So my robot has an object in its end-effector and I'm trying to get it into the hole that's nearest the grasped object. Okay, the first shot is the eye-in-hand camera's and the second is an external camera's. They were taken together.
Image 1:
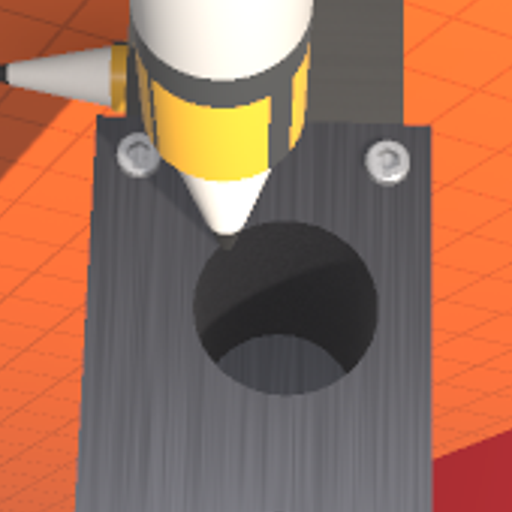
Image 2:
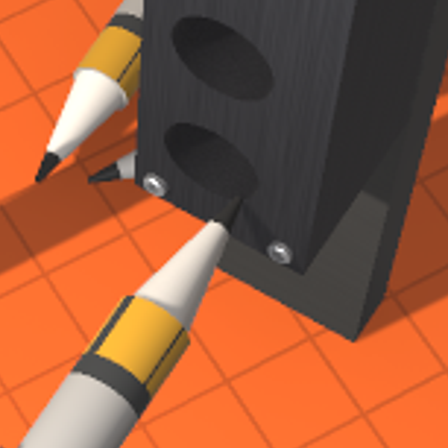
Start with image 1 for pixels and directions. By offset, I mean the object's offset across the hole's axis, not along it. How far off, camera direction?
7.7 mm too far from the camera.
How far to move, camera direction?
7.7 mm toward the camera.
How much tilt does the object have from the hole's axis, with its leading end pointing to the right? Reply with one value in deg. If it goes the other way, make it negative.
0
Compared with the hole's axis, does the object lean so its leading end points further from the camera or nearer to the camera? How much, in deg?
nearer, 2°
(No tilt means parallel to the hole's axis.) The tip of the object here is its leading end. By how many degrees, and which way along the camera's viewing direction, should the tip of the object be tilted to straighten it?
2° away from the camera
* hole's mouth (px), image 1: (285, 307)
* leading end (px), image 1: (226, 243)
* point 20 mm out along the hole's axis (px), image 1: (290, 241)
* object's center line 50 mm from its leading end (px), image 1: (221, 11)
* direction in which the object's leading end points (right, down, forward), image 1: [-0.02, 0.28, 0.96]
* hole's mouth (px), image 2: (211, 161)
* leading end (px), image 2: (239, 199)
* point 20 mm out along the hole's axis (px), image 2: (158, 235)
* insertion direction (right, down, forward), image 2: [0.55, -0.76, 0.33]
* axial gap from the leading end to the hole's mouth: 0.2 mm
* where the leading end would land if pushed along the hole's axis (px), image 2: (240, 198)
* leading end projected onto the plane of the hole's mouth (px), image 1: (226, 244)
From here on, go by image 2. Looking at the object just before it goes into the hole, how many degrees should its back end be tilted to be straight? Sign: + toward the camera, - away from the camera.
+2°
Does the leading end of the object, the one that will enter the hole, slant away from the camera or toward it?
toward
